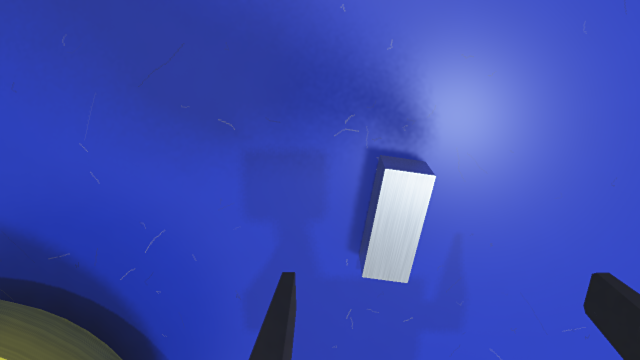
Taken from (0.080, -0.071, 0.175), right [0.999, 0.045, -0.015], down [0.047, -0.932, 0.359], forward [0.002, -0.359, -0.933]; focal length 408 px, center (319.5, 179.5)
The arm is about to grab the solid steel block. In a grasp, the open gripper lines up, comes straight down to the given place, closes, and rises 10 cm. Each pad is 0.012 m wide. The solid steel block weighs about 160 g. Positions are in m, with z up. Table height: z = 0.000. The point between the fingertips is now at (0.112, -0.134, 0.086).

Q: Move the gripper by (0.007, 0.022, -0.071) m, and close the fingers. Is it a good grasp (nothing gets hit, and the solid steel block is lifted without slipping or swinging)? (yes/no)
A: no
